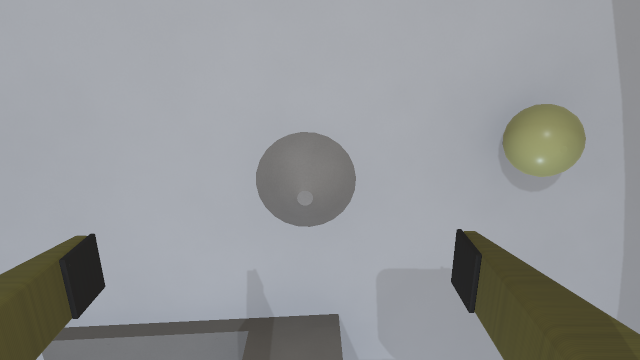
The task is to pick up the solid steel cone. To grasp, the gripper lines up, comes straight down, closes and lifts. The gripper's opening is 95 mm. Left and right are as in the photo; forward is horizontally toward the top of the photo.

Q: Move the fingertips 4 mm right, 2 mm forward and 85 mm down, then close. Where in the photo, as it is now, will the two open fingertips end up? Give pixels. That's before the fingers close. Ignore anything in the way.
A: (200, 165) and (403, 163)

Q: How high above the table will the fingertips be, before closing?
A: 17 mm

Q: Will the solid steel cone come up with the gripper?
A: No.

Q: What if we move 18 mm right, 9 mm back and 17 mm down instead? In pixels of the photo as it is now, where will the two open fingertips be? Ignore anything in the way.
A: (188, 256) and (487, 253)

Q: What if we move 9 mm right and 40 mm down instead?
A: (181, 204) and (441, 201)

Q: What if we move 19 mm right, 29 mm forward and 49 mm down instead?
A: (207, 120) and (469, 118)

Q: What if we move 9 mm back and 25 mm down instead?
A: (142, 248) and (426, 244)
